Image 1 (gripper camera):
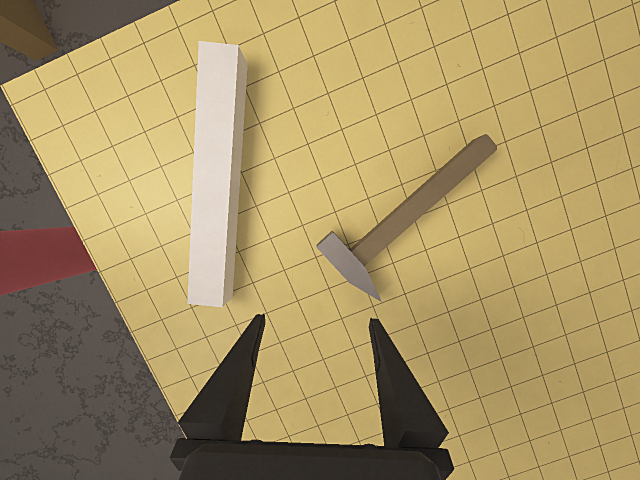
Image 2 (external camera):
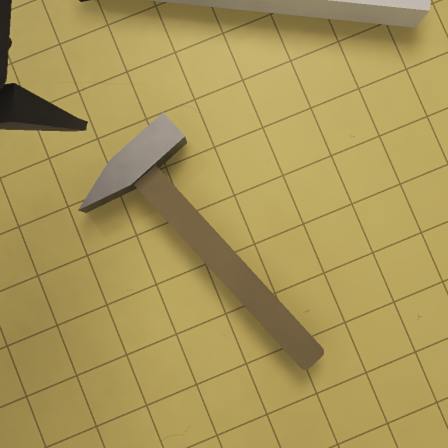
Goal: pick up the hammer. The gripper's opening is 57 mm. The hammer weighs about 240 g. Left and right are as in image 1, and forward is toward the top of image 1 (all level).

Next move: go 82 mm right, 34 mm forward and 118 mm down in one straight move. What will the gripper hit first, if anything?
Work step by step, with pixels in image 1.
Path of the gripper's tip: (317, 320) to (401, 236)
Height above the table: 119 mm to 1 mm
After 128 mm, a finger hits the hammer at (363, 244).
Answer: The hammer
